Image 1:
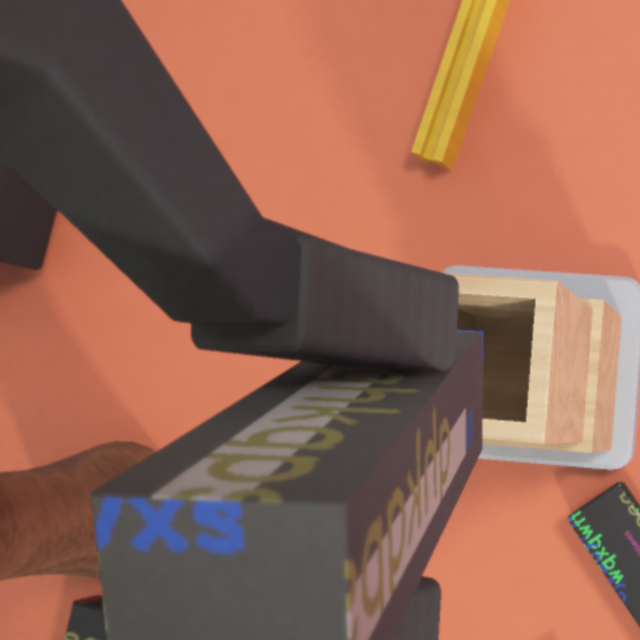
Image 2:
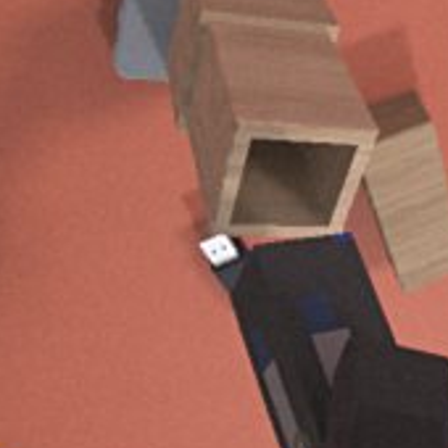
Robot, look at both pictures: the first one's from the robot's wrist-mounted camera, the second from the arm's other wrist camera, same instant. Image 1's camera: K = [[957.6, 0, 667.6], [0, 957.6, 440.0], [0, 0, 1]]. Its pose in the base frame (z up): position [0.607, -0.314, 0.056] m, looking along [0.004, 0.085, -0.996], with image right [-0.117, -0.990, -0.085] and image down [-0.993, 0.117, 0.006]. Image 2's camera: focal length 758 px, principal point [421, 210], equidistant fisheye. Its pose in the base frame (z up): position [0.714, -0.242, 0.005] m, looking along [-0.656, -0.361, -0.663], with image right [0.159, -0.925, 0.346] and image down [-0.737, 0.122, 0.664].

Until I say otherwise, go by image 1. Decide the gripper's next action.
Swing the grasped object's tail end 14° up in the image and 11° farther from the camera, pivoting on its leading end. Shift the grasped object 6.4 mm up in the image and 1.9 mm closer to the camera. Then slide it straight in.
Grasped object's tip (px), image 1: [422, 388]
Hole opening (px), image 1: [470, 356]
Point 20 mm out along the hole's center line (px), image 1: [429, 344]
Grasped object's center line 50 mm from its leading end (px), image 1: [321, 503]
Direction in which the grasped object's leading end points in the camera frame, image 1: [-0.05, -0.28, 0.96]
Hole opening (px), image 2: [292, 185]
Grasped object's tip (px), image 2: [288, 264]
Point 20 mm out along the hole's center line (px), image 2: [320, 263]
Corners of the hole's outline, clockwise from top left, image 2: [251, 137], [358, 144], [328, 226], [229, 225]
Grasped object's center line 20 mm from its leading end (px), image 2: [326, 369]
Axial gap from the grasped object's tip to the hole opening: 14.1 mm
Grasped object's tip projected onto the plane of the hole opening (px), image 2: [271, 210]
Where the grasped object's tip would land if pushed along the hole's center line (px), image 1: [451, 392]
